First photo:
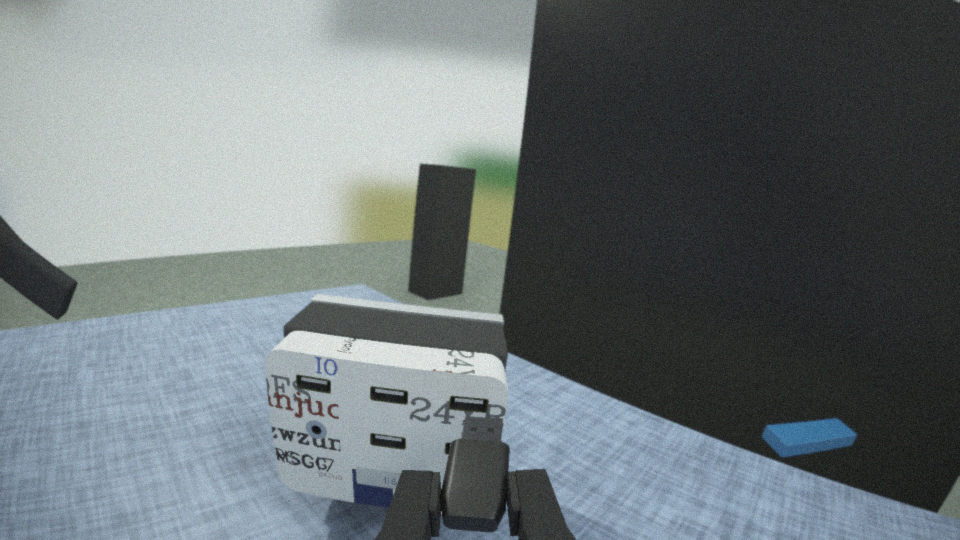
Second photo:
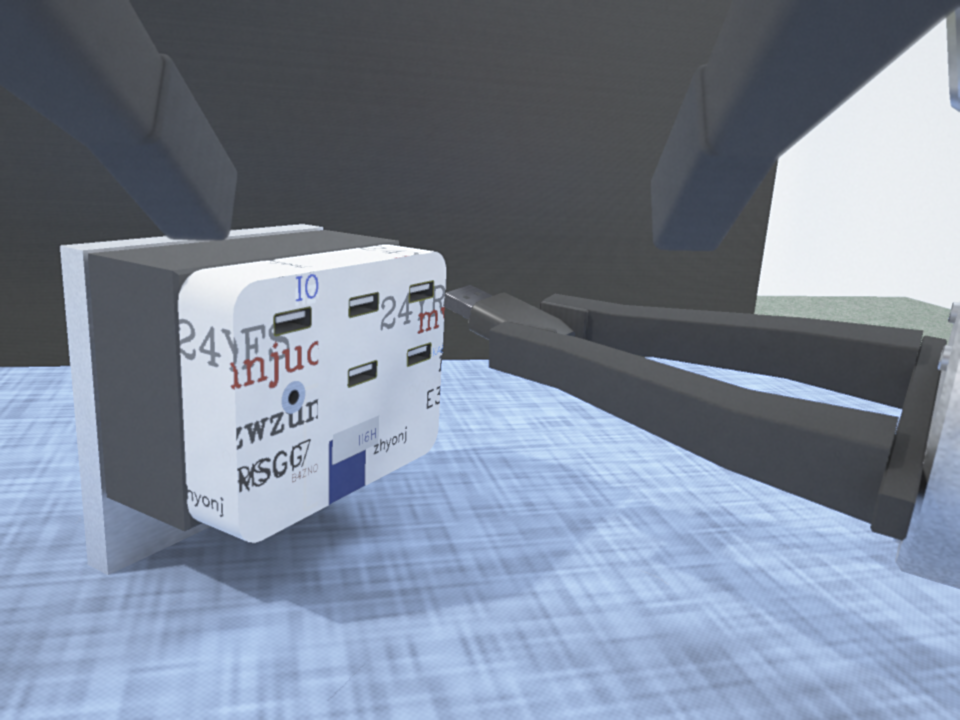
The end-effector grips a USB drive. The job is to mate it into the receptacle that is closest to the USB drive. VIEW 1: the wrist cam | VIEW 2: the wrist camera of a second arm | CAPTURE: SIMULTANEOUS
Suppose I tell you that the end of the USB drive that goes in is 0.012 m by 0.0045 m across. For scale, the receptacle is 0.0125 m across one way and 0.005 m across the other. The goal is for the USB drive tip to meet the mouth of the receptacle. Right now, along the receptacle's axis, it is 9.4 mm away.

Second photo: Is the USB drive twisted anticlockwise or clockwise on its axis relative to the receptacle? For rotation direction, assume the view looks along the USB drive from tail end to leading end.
Anticlockwise

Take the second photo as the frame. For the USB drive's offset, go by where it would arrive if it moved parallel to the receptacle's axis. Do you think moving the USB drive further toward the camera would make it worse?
No

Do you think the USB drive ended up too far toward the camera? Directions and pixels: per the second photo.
No

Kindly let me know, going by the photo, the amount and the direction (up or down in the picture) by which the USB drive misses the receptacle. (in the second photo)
Up, 0.8 mm

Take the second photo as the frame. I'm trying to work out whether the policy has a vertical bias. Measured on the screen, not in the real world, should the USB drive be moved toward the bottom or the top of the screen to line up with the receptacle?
Bottom

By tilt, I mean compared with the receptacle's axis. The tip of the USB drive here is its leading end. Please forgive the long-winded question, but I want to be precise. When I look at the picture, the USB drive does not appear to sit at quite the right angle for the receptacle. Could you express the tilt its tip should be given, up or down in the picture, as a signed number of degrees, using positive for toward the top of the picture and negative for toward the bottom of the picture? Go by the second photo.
-14°

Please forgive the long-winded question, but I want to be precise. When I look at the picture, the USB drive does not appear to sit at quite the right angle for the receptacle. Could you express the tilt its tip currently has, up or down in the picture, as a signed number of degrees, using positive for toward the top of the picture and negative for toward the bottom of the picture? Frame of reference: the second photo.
+14°
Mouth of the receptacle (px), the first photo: [468, 404]
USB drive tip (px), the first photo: [484, 421]
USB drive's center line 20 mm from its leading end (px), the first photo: [477, 470]
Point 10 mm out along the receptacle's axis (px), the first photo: [468, 420]
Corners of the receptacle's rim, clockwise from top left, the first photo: [451, 396], [487, 399], [486, 412], [449, 408]
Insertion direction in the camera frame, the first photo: [-0.02, -0.22, 0.97]
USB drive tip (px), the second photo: [456, 295]
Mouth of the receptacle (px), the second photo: [421, 291]
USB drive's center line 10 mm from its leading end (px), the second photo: [481, 308]
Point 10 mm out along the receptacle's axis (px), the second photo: [449, 296]
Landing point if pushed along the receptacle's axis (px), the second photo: [431, 290]
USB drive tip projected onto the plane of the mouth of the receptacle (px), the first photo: [483, 406]

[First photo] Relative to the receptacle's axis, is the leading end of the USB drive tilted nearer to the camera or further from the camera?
Nearer

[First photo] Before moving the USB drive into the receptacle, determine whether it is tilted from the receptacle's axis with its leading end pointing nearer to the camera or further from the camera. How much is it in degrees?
12 degrees nearer
